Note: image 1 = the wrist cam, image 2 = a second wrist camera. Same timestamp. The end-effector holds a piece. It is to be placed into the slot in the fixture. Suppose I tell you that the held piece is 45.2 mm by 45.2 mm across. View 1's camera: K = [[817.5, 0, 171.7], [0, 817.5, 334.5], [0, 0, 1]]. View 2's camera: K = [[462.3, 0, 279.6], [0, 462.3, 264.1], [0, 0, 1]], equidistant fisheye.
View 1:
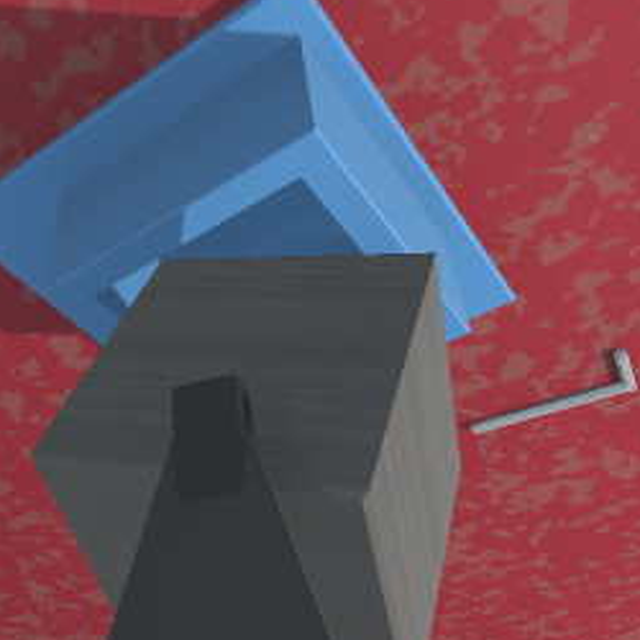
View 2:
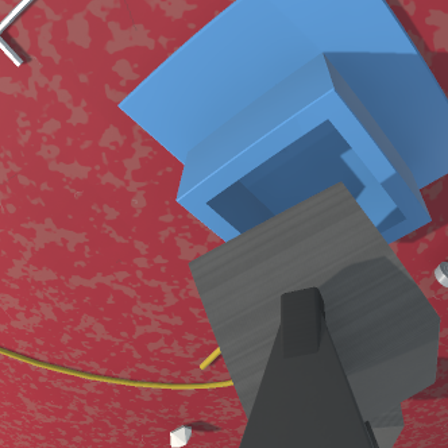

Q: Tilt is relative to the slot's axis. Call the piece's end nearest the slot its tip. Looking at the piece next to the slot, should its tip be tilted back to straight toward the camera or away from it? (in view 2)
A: Its tip should be tilted back away from the camera.
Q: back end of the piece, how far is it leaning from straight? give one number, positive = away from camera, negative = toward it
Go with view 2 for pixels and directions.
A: +7°
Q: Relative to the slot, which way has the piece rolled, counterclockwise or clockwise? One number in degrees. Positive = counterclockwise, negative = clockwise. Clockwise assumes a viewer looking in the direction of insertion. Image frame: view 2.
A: -20
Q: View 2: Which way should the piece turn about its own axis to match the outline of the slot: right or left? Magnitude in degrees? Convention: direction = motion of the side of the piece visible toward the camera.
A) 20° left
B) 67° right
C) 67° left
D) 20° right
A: A
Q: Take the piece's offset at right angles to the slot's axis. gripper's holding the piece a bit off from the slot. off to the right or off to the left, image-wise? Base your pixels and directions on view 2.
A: to the left
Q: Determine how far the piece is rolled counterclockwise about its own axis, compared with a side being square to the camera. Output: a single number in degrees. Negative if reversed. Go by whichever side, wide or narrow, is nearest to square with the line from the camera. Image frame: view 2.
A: -1
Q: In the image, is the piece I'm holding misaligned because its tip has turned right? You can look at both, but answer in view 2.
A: No
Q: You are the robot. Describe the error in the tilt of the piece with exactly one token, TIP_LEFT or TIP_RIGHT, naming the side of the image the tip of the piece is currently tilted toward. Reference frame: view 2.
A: TIP_LEFT
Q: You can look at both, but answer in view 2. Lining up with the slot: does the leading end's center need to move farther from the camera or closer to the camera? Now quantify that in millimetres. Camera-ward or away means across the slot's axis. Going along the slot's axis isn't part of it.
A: 5.5 mm closer
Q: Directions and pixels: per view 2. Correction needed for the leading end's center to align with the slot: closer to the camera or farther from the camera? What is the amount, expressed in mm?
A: 5.5 mm closer
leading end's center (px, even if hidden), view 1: (314,362)
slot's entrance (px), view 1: (261,312)
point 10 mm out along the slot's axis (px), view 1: (264,351)
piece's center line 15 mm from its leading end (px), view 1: (290,422)
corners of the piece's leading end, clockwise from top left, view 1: (168,260), (431,254), (456,460), (229,440)
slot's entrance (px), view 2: (309,210)
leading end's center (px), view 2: (286,264)
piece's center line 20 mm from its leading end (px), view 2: (315,317)
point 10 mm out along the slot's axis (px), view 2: (312,231)
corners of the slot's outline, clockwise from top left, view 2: (205,203), (328,118), (406,219), (295,280)
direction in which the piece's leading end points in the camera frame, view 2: [-0.38, -0.72, 0.58]
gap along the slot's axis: 17.6 mm
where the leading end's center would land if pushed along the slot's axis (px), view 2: (284,225)
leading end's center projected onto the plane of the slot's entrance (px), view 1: (306,290)
